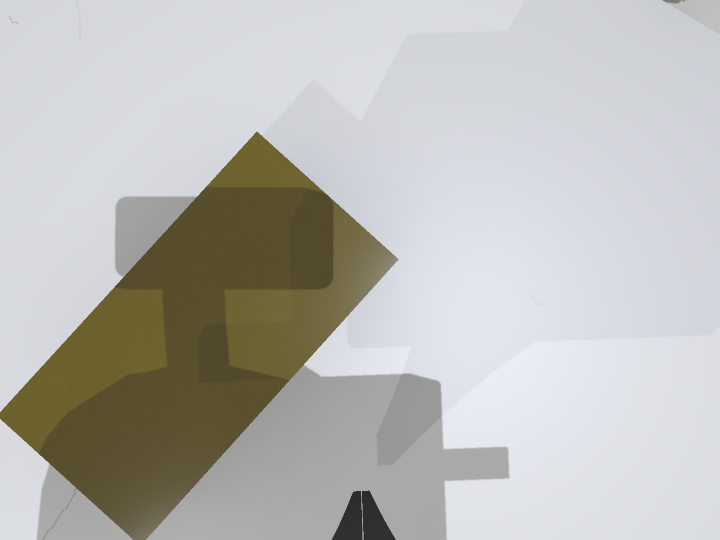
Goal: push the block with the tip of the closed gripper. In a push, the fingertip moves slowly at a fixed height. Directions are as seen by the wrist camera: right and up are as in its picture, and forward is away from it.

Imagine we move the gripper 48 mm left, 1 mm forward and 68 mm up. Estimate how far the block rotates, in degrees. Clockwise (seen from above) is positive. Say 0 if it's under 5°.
-35

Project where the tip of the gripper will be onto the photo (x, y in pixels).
(189, 260)

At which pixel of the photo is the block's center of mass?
(214, 331)
